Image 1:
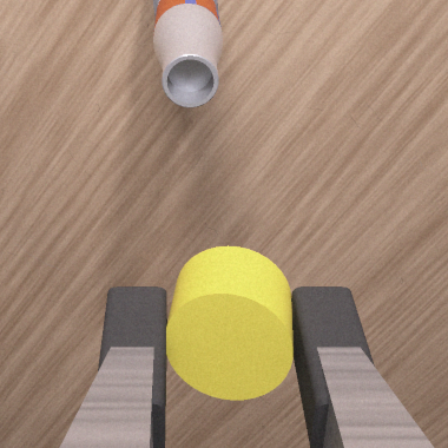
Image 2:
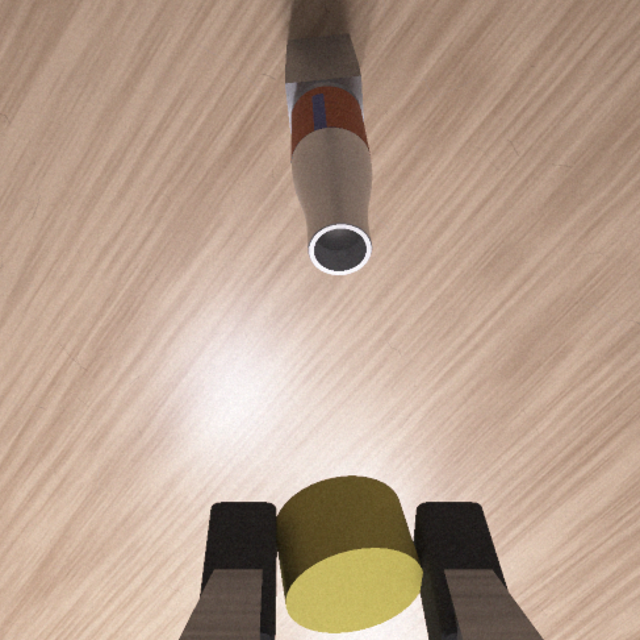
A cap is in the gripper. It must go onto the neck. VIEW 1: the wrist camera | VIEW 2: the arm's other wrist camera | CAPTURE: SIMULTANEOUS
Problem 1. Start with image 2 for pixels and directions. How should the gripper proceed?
Tilt the cap's back end 9° left, pivoting on its leading end. Move the cap 0.005 m right and 0.009 m away from the camera. Then guide it straight on.

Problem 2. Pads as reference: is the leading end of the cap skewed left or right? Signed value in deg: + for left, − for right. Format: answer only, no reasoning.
9
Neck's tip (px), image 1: (190, 81)
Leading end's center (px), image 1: (233, 295)
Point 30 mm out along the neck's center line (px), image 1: (192, 121)
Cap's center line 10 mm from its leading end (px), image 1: (228, 336)
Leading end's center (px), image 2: (337, 517)
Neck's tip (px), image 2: (340, 250)
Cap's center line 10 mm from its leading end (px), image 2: (351, 576)
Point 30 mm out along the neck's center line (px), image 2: (348, 325)
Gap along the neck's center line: 0.086 m
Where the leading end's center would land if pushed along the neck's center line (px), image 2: (318, 222)
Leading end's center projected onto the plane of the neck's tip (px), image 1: (209, 108)

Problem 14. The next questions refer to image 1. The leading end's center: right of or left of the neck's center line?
Right
